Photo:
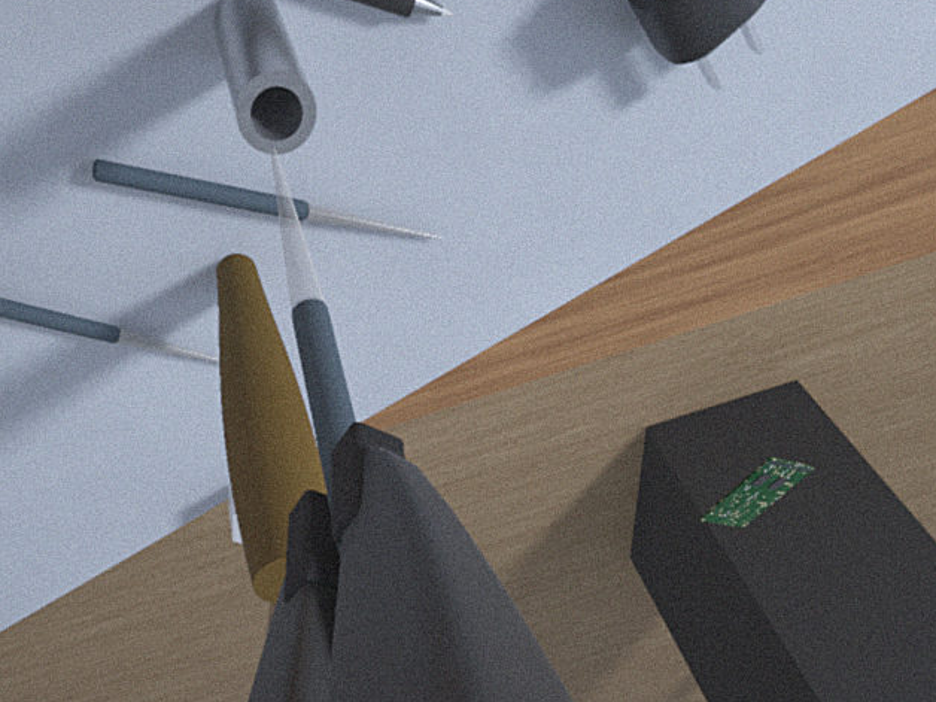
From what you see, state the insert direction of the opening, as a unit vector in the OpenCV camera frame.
[-0.20, -0.76, 0.62]

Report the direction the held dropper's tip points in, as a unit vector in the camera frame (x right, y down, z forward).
[-0.17, -0.80, 0.58]

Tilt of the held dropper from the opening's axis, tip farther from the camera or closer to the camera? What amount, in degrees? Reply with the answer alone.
3 deg closer

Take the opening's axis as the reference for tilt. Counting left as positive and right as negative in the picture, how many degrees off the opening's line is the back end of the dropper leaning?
2°

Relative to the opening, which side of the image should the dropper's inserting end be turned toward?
Left

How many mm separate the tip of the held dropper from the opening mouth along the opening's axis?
22.3 mm

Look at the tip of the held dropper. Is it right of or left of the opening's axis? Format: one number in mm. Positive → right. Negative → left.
-2.9

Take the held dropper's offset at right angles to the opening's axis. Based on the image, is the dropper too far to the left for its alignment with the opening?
Yes

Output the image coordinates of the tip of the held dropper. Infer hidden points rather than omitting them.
(273, 151)

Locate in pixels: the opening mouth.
(276, 114)

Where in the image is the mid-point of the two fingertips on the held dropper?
(343, 479)

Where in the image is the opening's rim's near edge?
(268, 87)

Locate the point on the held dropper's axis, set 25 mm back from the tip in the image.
(290, 227)

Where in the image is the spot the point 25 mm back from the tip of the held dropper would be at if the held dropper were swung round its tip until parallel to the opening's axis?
(293, 220)

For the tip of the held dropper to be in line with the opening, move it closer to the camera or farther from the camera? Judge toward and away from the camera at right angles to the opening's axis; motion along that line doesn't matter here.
Farther

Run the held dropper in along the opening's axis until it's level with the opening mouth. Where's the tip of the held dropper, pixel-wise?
(258, 101)
